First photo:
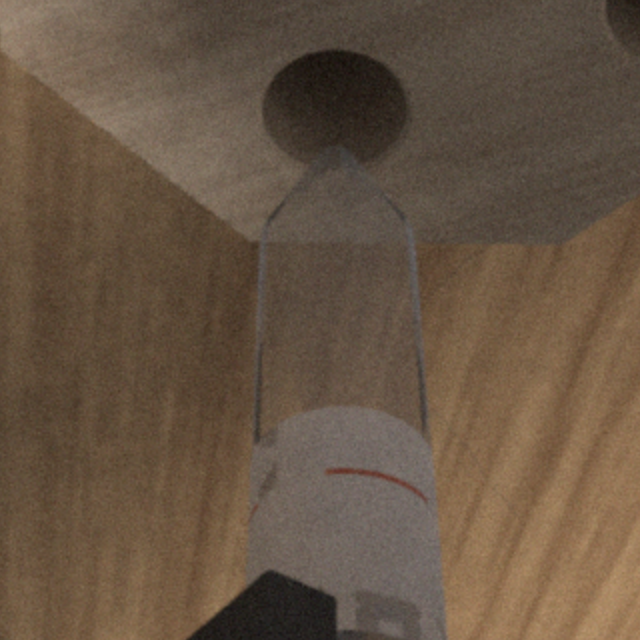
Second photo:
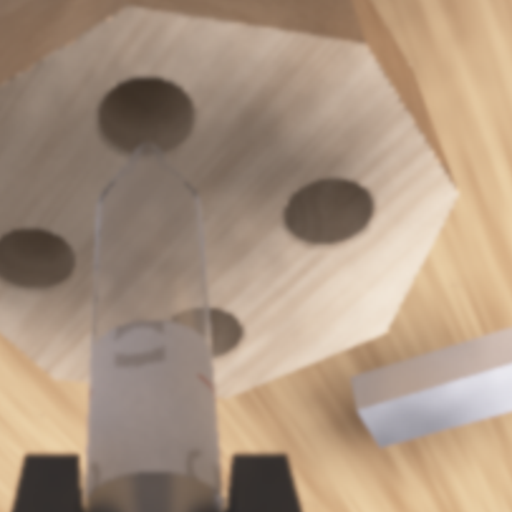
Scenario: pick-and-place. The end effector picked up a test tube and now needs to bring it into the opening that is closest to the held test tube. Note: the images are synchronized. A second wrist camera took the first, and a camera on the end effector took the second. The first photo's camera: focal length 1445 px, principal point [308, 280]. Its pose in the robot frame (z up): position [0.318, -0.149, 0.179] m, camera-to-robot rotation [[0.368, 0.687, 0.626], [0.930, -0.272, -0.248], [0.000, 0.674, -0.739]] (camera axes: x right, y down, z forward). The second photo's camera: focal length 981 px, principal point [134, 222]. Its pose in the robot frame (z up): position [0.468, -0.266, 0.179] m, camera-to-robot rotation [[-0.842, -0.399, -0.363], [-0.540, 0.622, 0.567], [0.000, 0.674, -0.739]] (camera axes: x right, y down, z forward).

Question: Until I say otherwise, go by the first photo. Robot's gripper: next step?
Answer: It's lined up and straight, so push it straight in.
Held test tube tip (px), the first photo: [335, 160]
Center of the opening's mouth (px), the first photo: [334, 114]
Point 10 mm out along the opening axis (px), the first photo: [335, 167]
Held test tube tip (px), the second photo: [148, 152]
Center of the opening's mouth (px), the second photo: [146, 119]
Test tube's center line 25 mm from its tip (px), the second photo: [149, 257]
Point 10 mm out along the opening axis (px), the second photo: [147, 155]
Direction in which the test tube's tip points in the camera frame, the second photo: [0.00, -0.67, 0.74]
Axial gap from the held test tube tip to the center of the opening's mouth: 9 mm
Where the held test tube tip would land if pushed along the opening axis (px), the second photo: [147, 120]
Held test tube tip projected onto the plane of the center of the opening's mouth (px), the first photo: [334, 113]
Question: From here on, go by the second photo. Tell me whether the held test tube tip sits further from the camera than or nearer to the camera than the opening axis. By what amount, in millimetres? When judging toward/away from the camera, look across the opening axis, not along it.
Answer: 0 mm
